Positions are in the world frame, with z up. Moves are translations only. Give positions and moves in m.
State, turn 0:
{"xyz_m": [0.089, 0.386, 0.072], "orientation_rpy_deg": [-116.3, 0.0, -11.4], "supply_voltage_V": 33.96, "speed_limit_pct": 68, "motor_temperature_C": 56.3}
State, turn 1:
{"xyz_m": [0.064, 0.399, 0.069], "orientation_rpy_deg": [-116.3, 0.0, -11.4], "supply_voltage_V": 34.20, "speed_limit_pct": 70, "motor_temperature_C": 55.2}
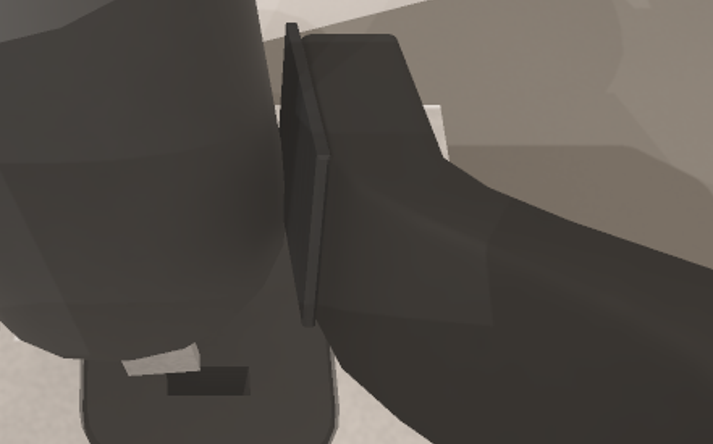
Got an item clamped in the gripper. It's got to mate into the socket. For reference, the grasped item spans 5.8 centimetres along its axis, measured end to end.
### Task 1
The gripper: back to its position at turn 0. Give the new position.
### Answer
[0.089, 0.386, 0.072]
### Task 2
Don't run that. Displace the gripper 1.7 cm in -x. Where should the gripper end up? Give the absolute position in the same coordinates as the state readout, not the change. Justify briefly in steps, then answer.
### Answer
Now at [0.064, 0.399, 0.069]
Move by [-0.017, 0.000, 0.000]
x: 0.064 - 0.017 = 0.047
y: 0.399 + 0.000 = 0.399
z: 0.069 + 0.000 = 0.069
=> [0.047, 0.399, 0.069]
